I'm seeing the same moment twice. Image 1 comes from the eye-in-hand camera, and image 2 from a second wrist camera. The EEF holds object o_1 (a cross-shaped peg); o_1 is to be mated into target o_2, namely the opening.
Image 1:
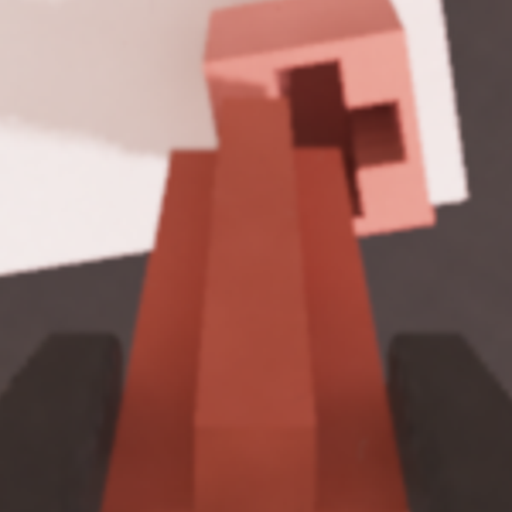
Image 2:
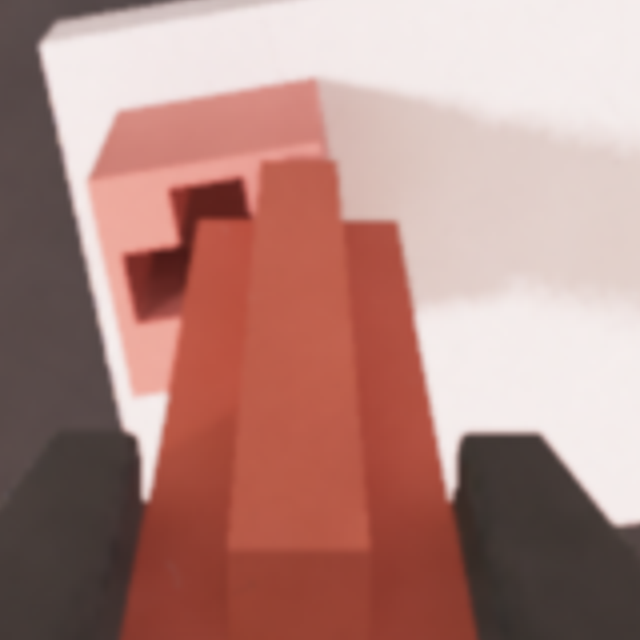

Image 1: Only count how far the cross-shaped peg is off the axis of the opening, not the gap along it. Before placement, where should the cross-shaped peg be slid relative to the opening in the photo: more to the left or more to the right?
It should be slid more to the right.

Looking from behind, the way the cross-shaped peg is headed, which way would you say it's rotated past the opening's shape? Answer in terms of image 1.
Clockwise.

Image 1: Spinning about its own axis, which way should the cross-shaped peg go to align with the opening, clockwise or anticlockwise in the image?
It should go anticlockwise.

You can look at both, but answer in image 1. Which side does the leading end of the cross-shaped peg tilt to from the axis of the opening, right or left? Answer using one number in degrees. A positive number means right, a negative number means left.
0

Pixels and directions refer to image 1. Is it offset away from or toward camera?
Away

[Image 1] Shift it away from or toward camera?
Toward
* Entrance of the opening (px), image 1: (319, 144)
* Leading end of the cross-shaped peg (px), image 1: (254, 179)
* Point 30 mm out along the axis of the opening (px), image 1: (333, 237)
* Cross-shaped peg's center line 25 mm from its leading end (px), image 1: (254, 262)
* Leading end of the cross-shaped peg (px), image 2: (298, 255)
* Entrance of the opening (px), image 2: (223, 274)
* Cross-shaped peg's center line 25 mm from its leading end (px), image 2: (298, 353)
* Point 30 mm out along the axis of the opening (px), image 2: (207, 395)
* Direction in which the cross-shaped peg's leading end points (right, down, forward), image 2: [0.00, -0.30, 0.95]
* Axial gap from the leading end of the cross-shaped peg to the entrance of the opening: 3.4 mm
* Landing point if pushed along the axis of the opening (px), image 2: (298, 244)
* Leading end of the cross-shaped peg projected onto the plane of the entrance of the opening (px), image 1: (254, 170)

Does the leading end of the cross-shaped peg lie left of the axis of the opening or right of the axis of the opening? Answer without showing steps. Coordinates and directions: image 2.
Right

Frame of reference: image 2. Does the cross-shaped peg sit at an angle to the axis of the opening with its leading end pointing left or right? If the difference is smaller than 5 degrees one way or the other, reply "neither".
neither

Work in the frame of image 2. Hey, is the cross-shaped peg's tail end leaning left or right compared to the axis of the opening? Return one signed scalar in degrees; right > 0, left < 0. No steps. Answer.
0
